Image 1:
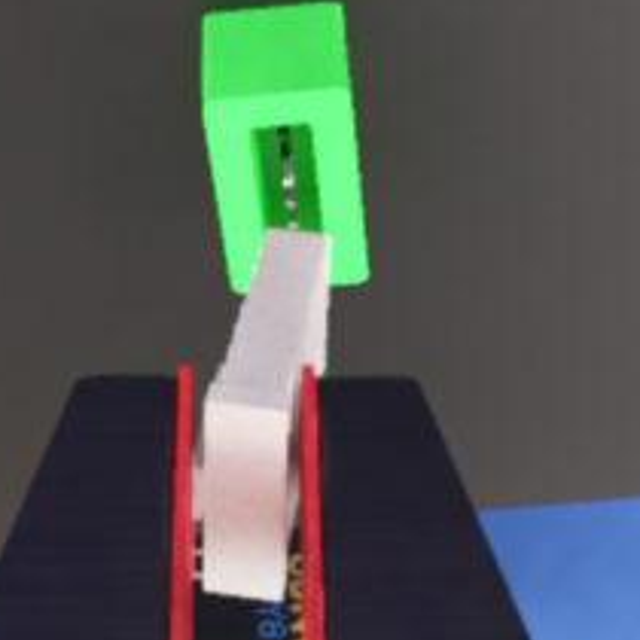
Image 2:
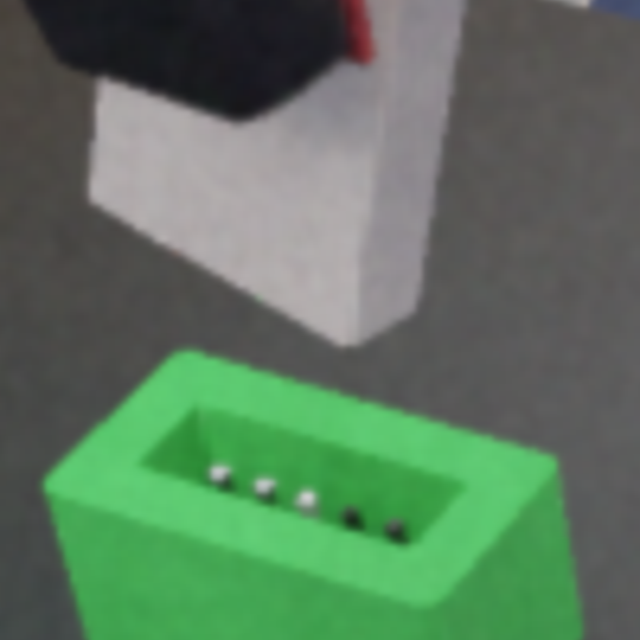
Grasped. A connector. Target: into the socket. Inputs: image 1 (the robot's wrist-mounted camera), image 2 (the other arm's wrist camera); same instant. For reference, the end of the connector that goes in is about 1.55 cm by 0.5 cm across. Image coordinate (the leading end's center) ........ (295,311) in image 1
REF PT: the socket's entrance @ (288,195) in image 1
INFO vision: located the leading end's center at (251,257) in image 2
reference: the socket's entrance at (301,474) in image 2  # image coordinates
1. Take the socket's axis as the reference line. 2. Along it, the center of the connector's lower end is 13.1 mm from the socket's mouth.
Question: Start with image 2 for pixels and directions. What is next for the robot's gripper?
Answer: Swing the connector's back end 16° to the left, pivoting on its leading end. Twist it 6° anticlockwise, as seen from its back end. Then push it straight in.
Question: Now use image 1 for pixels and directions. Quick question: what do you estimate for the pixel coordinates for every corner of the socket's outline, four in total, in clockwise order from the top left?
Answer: (246,127), (312,121), (327,258), (266,264)
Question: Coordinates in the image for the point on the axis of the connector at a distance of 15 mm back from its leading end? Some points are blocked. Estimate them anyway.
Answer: (262,435)
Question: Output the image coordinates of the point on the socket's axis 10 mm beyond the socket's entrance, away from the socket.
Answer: (293,282)
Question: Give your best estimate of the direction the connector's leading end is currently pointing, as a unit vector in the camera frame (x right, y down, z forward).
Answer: [0.18, -0.52, 0.84]
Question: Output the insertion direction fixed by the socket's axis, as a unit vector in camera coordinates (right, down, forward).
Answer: [-0.02, -0.67, 0.74]
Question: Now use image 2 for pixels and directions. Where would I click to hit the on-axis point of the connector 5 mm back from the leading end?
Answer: (263,167)
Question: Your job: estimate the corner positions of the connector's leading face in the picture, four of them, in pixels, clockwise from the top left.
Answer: (83,202), (159,165), (419,313), (348,355)
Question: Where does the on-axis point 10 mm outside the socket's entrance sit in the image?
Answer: (265,311)
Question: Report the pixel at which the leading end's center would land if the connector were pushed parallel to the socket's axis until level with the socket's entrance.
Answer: (299,473)
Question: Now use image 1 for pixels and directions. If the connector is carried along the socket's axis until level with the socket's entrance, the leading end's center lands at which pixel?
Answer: (288,196)
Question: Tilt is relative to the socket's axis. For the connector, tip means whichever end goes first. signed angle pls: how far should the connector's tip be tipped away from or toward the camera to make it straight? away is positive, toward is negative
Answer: -11°
